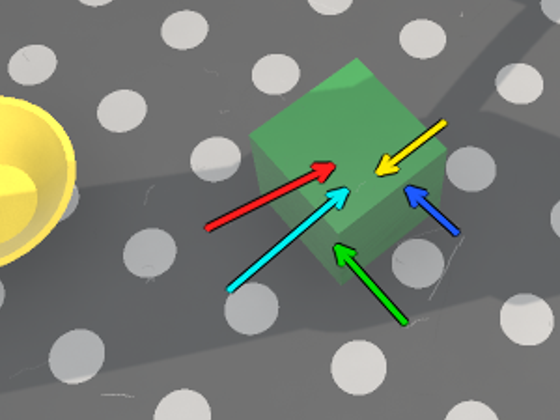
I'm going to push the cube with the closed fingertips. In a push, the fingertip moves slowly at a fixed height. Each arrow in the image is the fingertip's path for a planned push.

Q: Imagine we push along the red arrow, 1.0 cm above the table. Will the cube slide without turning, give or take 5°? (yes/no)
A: no
